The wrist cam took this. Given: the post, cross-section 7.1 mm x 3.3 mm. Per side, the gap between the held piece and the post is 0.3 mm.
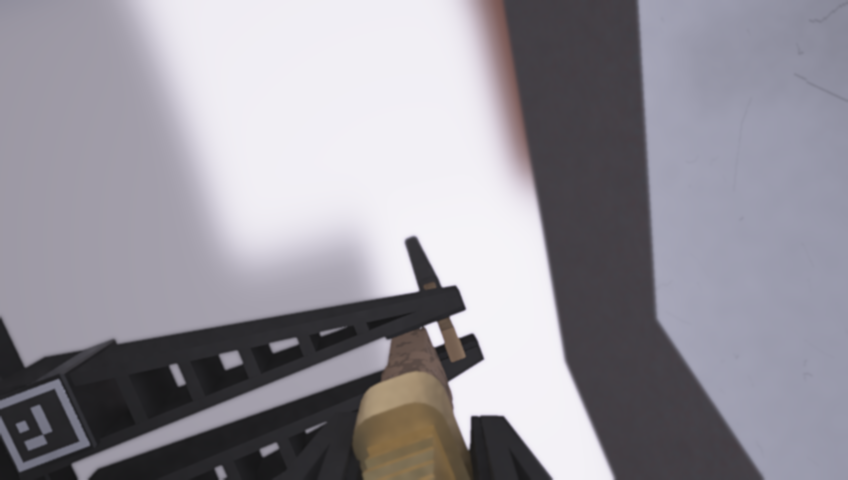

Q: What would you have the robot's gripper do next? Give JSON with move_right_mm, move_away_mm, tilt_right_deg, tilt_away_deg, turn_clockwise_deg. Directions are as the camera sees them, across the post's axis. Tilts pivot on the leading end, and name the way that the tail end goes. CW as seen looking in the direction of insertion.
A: {"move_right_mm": 7.4, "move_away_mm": 3.4, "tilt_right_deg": 5, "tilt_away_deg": -3, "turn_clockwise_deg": 1}
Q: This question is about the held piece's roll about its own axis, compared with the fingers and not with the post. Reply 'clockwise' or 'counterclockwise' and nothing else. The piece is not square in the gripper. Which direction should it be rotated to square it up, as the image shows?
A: clockwise
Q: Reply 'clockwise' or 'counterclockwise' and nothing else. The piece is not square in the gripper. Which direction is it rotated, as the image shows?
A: counterclockwise
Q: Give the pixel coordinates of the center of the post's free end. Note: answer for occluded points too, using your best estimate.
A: (453, 344)
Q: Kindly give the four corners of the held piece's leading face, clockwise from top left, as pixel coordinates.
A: (389, 338), (425, 325), (446, 377), (410, 390)
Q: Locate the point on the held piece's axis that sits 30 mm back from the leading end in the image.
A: (416, 438)
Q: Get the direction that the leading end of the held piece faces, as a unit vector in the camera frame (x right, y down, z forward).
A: [0.00, -0.19, 0.98]
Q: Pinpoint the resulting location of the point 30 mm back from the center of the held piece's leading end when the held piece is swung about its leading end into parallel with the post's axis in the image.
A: (431, 423)
